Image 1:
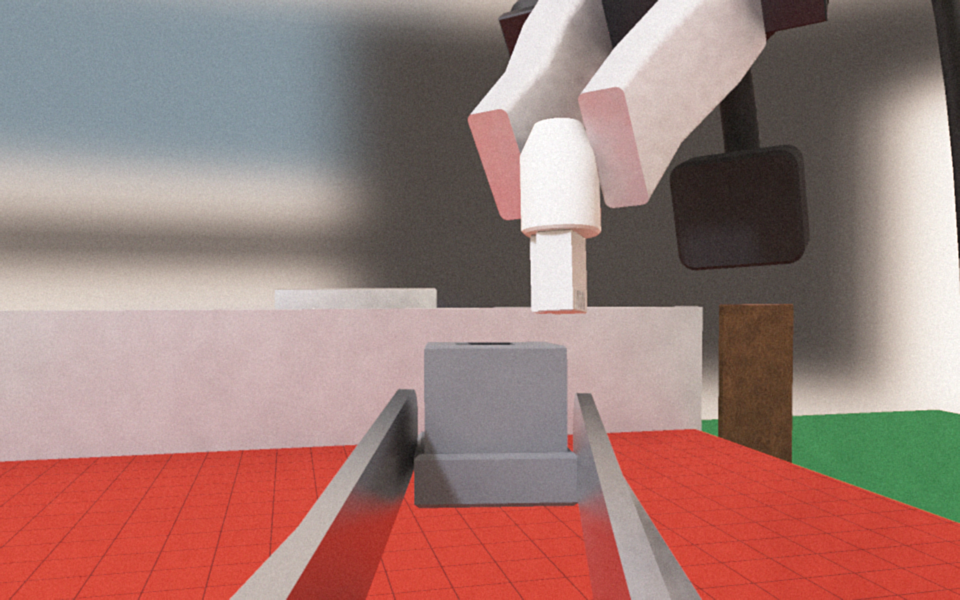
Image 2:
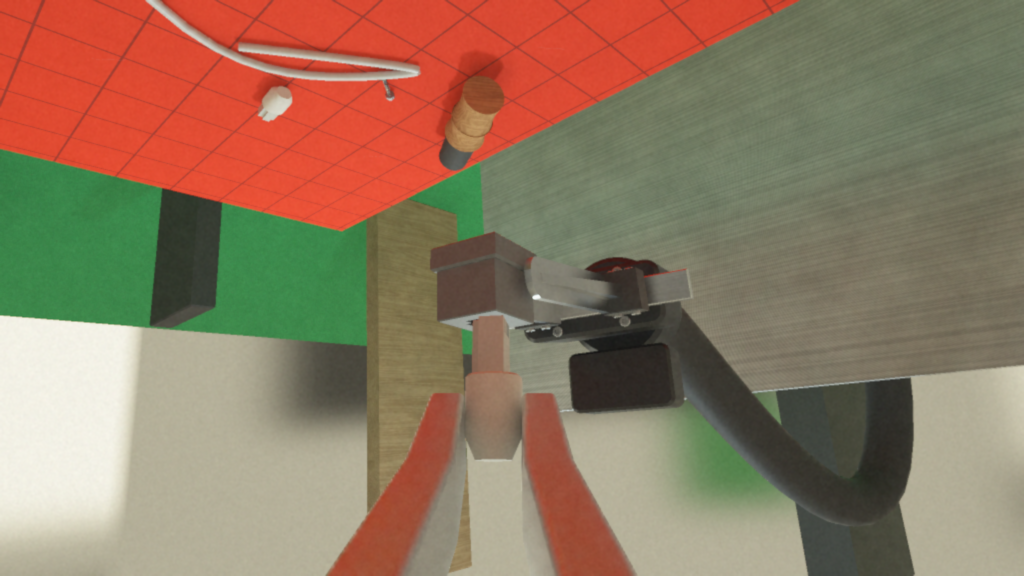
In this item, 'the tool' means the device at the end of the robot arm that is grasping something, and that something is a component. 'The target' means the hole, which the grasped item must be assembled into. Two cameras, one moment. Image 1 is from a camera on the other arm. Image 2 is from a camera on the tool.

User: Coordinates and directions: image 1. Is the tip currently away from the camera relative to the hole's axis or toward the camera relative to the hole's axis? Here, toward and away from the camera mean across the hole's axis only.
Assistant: away
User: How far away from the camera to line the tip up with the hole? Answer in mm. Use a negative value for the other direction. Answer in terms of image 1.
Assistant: -20
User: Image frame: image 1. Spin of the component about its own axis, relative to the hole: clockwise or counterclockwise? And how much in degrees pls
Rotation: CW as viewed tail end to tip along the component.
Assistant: clockwise, 24 degrees
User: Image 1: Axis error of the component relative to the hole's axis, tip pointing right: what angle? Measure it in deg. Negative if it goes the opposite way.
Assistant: 1
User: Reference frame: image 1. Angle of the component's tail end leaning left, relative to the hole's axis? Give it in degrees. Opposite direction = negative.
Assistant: 1
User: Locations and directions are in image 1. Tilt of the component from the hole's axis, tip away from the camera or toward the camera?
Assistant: toward
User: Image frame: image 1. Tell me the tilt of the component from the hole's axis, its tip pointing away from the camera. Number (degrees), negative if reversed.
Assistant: -3
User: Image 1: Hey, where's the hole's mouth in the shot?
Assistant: (490, 343)
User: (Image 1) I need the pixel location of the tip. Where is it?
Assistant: (563, 312)
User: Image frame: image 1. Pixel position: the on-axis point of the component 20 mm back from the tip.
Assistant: (560, 208)
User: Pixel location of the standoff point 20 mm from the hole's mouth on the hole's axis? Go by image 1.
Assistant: (490, 222)
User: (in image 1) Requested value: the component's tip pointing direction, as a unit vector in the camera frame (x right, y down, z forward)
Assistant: [0.01, 1.00, -0.08]
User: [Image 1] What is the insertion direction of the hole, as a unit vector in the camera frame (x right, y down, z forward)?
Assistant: [0.00, 1.00, -0.03]
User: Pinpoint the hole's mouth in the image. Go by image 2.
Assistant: (486, 322)
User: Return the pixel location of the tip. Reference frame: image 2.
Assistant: (494, 321)
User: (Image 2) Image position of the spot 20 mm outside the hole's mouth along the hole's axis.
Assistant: (488, 387)
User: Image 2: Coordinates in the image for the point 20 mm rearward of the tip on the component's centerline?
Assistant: (494, 395)
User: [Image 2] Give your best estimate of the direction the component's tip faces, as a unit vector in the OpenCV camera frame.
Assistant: [0.00, -0.95, 0.32]
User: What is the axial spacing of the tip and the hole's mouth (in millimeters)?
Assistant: 5 mm
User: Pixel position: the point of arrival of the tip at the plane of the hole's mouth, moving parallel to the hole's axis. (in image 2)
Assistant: (494, 302)
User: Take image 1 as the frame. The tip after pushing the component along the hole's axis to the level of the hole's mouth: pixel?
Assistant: (563, 340)
